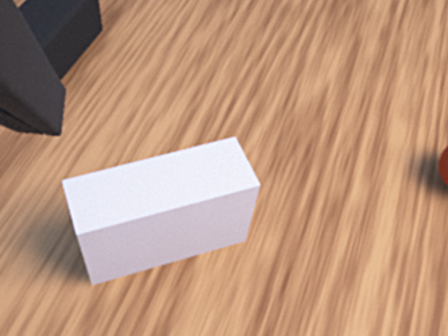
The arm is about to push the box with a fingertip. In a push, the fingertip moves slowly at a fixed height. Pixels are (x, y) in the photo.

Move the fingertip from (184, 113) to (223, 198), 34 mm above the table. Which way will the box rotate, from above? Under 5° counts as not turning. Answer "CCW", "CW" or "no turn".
CW

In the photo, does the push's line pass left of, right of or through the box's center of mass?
Right of it

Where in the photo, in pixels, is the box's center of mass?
(161, 213)
